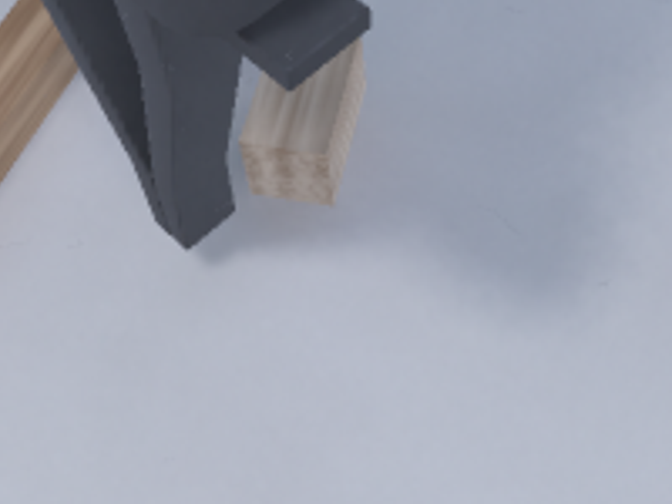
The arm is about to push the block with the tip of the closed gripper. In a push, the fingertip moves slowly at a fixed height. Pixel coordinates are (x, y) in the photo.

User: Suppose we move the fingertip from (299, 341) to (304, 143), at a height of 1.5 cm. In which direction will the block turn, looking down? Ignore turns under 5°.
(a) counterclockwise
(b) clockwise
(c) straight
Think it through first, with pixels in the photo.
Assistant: In the photo, it goes mostly up.
The center of mass is at (305, 112). Projected to the push's height, it's at (304, 106).
The push's line passes through the center of mass.
Pushing up, through the center of mass, slides it with almost no turn.
Answer: c
